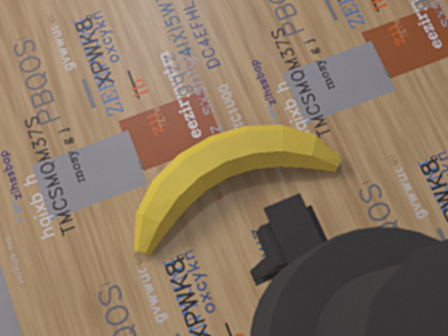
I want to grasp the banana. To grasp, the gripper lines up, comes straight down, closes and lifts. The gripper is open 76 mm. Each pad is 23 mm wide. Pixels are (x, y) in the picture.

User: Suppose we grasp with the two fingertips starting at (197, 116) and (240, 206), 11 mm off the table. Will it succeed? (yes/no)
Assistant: yes
